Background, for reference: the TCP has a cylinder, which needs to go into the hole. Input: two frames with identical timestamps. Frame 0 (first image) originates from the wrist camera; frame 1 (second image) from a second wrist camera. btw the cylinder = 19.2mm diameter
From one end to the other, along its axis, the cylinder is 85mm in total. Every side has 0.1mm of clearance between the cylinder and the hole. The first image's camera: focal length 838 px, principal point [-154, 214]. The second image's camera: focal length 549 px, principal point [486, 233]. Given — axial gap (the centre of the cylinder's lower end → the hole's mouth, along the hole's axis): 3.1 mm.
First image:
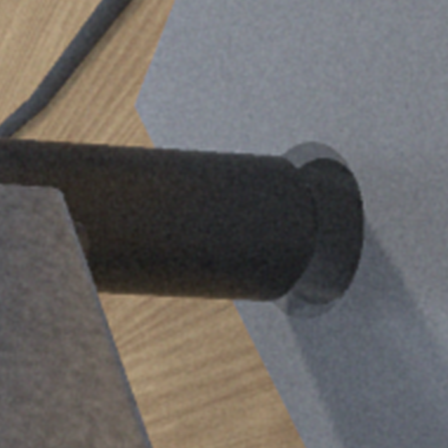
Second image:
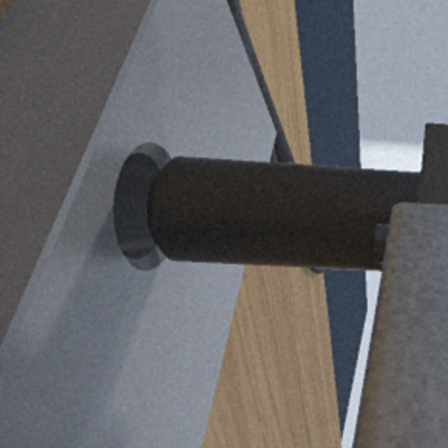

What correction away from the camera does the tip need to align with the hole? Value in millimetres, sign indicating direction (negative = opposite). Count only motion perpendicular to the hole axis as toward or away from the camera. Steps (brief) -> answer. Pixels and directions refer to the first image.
The first image: tip at [280, 229], hole at [302, 230]
The second image: tip at [168, 208], hole at [151, 206]
Let g be the gap along the axis, d the offset away from the first image's camera, and s the offset downward in the first image
s ≈ 0.0 mm
In the first image it looks 2.5 mm out along the axis: 0.84 g + 0.55 d = 2.5
In the second image it looks 0.1 mm across the axis (down is positive): -0.98 d + 0.2 s = 0.1
Solving: g = 3.0 mm, d = -0.1 mm
So: +0.1
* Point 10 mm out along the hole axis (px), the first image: [229, 226]
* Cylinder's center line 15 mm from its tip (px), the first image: [170, 222]
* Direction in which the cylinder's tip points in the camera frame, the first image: [0.99, 0.06, 0.08]
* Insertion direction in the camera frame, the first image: [0.99, 0.06, 0.08]
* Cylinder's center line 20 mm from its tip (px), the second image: [281, 214]
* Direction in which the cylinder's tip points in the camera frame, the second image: [-0.99, -0.06, -0.08]
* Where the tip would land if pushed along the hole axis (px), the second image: [151, 207]
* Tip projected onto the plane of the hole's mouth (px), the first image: [302, 230]
